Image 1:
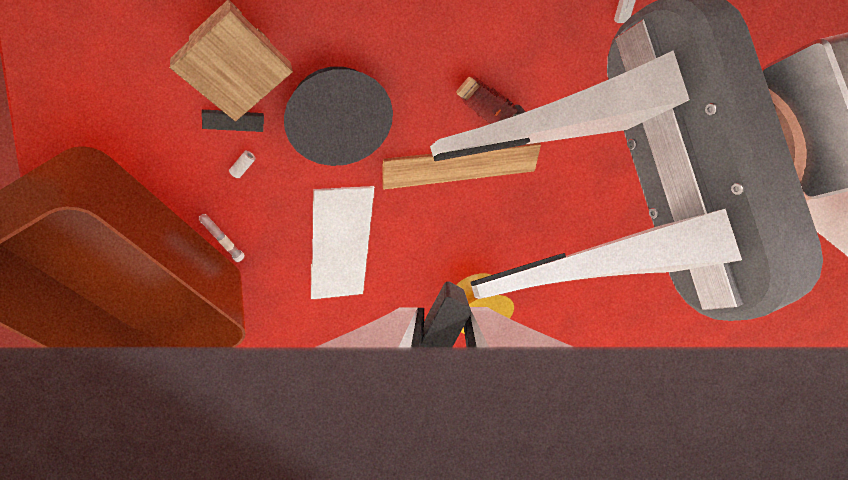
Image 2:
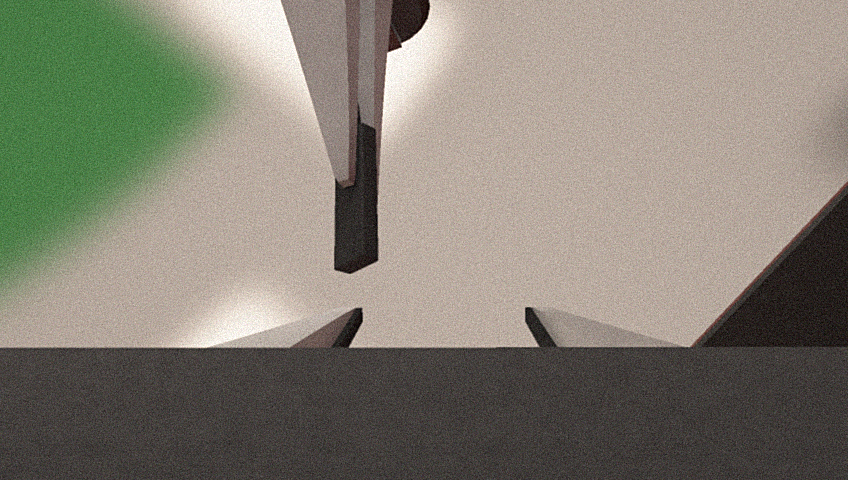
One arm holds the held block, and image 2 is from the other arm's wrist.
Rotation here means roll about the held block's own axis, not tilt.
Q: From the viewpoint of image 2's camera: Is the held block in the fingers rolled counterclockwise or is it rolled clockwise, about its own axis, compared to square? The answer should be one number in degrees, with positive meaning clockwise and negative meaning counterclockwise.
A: -29
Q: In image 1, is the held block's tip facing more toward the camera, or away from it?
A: Away
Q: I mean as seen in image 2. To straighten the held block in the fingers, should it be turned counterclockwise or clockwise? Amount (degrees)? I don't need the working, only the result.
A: Clockwise, 29 deg
